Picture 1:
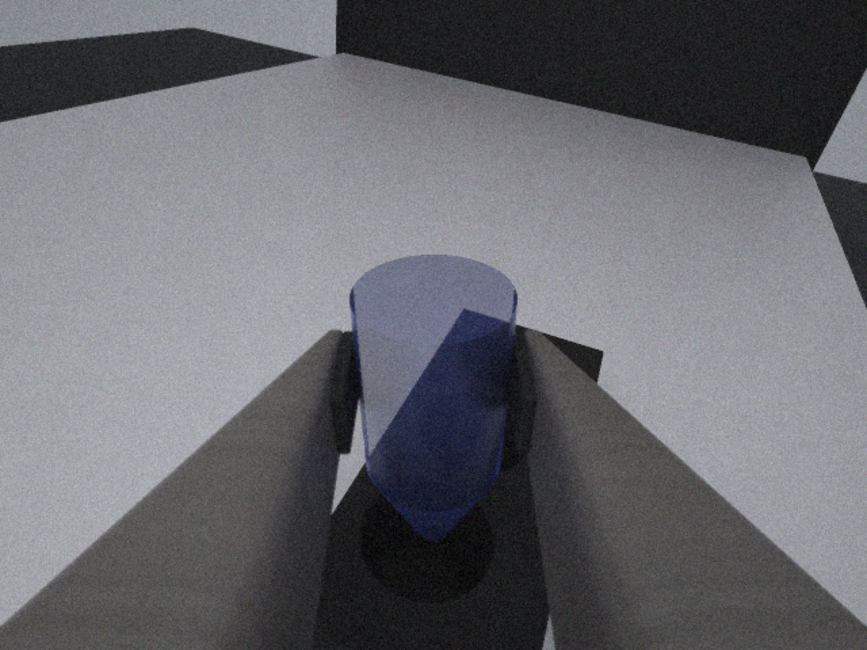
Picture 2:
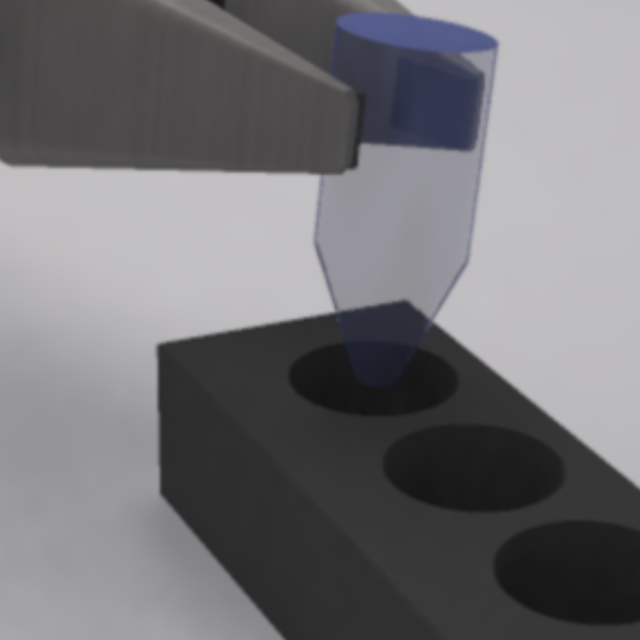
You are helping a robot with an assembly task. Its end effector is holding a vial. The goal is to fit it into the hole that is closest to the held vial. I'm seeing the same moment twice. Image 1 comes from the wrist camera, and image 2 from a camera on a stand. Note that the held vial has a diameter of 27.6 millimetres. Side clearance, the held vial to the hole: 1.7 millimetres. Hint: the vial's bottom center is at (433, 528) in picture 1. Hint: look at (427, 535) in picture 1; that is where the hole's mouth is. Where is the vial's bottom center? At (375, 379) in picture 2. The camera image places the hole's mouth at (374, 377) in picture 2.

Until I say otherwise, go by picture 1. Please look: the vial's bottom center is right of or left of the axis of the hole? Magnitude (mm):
1 mm right
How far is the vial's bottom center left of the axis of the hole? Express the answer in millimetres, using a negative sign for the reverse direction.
-1
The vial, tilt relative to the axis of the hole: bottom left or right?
Right
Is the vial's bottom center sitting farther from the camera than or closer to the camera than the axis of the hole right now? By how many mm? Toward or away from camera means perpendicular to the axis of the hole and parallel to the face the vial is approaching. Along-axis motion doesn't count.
2 mm farther
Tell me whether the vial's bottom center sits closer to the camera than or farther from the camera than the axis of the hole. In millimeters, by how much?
2 mm farther
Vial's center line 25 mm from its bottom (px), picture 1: (433, 454)
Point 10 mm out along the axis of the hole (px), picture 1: (432, 508)
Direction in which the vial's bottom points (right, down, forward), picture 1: [0.00, 0.82, 0.58]
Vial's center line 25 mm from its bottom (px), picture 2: (391, 248)
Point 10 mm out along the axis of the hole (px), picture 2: (375, 327)
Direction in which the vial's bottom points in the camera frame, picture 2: [-0.16, 0.92, 0.37]
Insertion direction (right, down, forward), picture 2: [-0.09, 0.88, 0.46]
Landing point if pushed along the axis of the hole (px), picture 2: (375, 382)
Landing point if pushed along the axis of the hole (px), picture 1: (433, 529)
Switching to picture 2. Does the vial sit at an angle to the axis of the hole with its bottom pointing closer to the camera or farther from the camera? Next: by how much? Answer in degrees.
5 degrees closer
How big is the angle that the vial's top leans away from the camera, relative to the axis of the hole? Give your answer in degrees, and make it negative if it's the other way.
5
